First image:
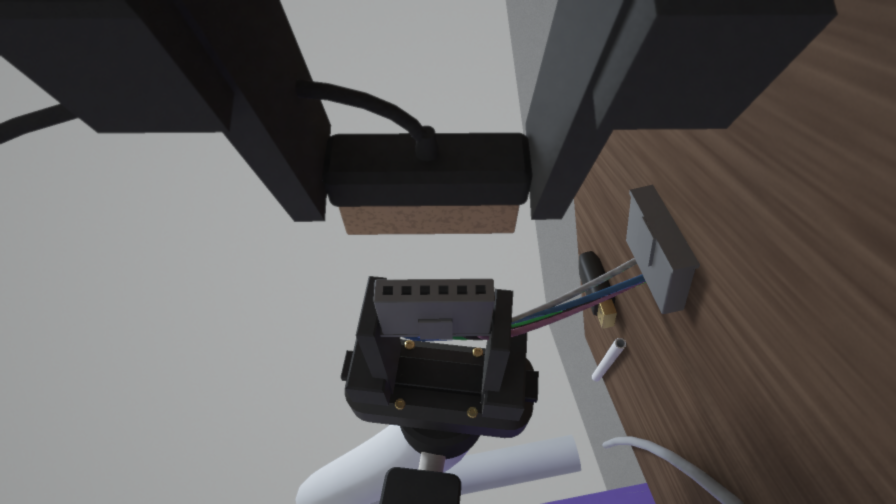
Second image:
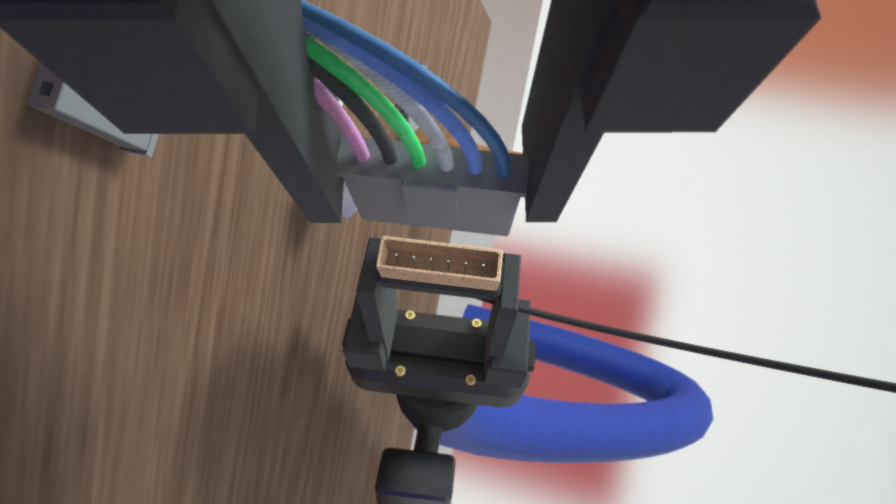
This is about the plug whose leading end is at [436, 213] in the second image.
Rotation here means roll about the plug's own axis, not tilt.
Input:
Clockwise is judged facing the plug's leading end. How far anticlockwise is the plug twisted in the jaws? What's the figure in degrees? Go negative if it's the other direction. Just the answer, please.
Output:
7

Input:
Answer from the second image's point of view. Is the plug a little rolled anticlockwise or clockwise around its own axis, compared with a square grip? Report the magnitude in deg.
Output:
clockwise, 7 degrees

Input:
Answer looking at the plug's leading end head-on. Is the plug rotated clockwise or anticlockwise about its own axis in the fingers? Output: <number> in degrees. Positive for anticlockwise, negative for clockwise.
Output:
7
